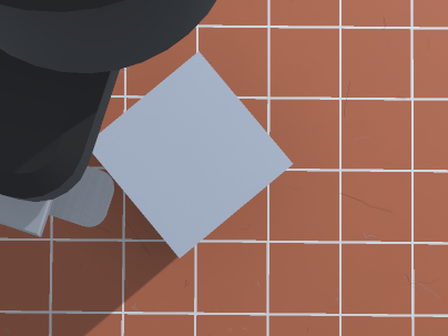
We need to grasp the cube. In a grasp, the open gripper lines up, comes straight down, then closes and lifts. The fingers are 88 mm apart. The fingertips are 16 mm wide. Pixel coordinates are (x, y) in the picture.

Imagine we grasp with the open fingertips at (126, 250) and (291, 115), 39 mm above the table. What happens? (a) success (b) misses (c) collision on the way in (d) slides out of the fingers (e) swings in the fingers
a
